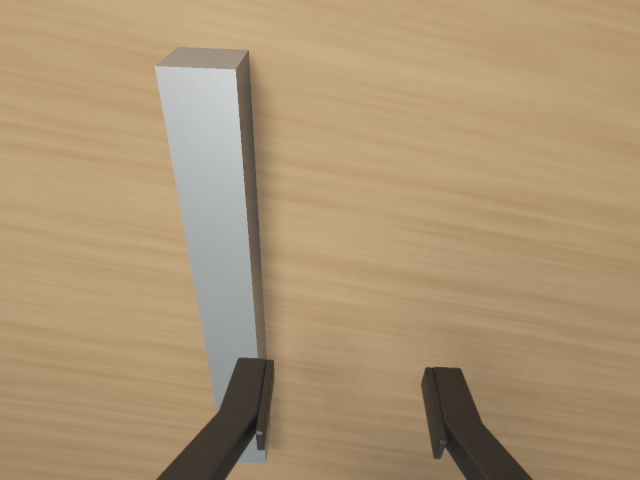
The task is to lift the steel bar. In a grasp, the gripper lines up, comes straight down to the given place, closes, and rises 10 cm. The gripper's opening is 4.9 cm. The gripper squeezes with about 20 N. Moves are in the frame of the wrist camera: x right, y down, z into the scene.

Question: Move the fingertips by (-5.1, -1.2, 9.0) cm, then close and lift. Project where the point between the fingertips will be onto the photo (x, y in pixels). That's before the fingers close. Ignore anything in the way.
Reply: (241, 299)

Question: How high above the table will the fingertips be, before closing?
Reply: 0.3 cm

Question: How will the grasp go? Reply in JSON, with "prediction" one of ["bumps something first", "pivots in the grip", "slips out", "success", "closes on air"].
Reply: {"prediction": "success"}

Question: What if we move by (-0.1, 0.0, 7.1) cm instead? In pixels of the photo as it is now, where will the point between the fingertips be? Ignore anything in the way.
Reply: (337, 328)

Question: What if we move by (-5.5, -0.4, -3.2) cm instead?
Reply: (142, 394)

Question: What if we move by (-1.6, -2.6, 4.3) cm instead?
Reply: (303, 281)

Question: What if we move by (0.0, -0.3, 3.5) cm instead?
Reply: (342, 338)

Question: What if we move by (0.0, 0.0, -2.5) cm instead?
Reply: (354, 399)

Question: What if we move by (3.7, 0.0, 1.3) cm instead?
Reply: (447, 361)

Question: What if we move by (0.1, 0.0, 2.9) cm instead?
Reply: (347, 350)
